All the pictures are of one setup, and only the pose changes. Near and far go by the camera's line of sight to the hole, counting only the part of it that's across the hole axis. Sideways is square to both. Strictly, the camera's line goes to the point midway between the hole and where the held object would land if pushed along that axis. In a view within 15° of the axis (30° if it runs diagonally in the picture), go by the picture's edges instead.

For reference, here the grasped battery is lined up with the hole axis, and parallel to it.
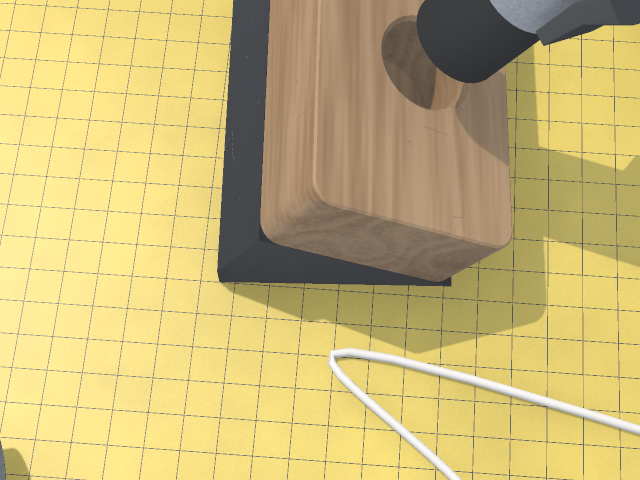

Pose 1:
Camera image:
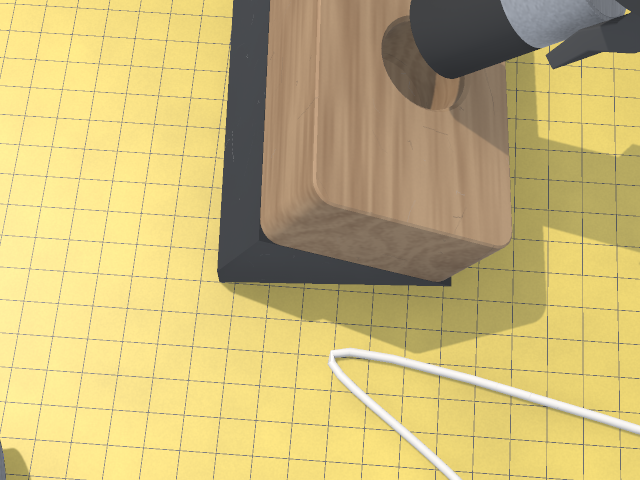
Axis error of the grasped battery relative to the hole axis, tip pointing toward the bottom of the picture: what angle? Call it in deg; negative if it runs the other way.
-15

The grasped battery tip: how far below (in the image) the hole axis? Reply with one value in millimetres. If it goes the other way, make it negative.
-5.4

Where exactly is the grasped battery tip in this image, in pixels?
(440, 31)

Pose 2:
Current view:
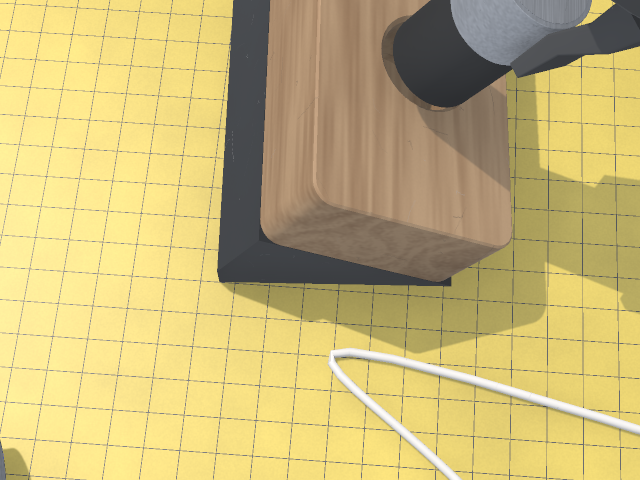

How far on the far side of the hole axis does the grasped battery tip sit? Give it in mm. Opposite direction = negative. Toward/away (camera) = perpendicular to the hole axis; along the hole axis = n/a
-7.3

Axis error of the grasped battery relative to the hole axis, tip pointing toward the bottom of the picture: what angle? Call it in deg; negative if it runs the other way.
-1

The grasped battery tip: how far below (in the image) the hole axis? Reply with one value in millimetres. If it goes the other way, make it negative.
1.3

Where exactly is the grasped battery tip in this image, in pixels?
(435, 61)

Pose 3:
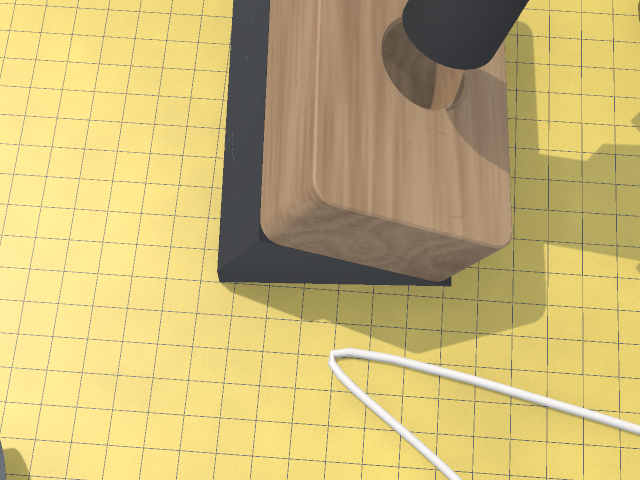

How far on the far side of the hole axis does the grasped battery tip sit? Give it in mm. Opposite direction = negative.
-5.0

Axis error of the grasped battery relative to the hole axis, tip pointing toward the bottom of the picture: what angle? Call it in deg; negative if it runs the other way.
16

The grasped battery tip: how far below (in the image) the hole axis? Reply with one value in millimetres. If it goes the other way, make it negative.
-3.5

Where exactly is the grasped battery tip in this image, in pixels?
(449, 31)

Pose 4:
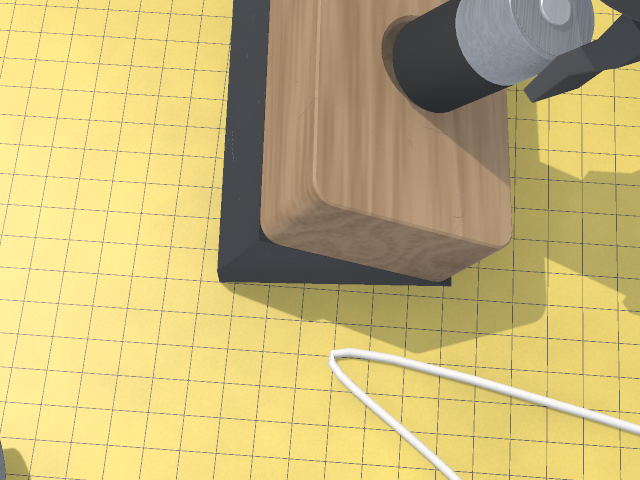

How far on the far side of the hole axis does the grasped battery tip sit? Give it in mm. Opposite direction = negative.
-3.3

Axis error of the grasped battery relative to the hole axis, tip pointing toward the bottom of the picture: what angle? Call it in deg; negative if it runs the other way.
-8

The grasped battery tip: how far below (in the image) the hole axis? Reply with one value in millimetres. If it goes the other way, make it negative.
1.8

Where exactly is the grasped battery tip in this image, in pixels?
(432, 65)

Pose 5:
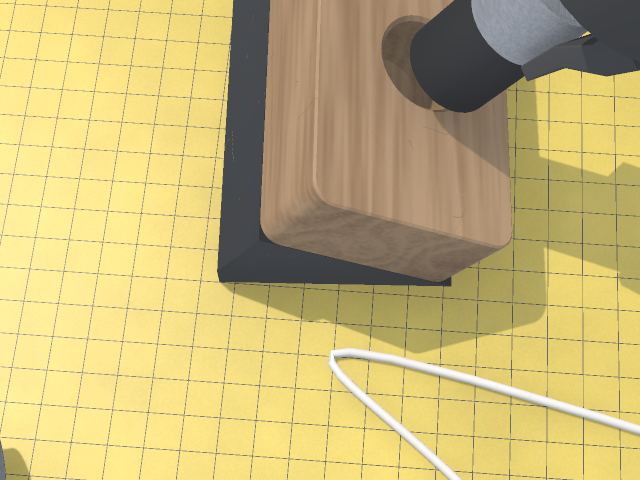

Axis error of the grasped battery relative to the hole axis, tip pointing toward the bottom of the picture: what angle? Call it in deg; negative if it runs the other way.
0

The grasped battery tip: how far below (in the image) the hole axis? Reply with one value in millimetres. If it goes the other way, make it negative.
6.3

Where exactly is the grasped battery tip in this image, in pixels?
(450, 68)

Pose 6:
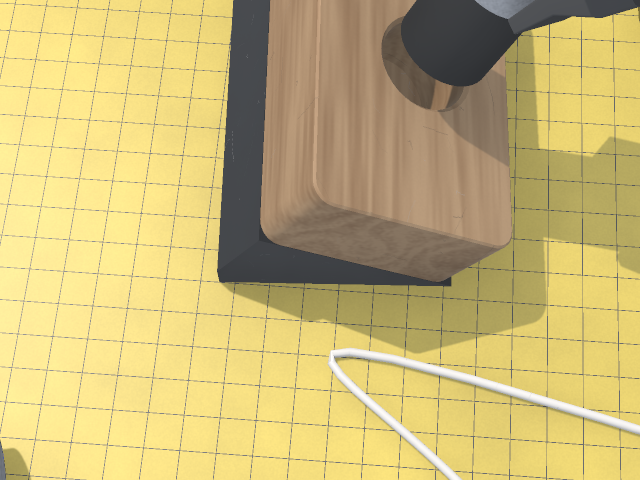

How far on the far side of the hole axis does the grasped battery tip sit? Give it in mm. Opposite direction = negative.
-2.2

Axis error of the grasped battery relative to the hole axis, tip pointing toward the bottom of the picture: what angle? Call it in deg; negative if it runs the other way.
9

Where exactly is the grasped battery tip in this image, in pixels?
(444, 46)
